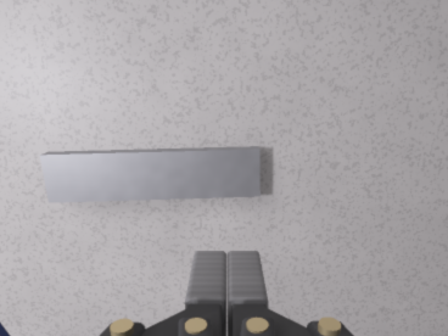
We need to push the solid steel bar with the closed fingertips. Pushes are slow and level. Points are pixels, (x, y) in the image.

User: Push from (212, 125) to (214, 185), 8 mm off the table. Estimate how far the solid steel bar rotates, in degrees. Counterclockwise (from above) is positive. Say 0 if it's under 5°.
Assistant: -21
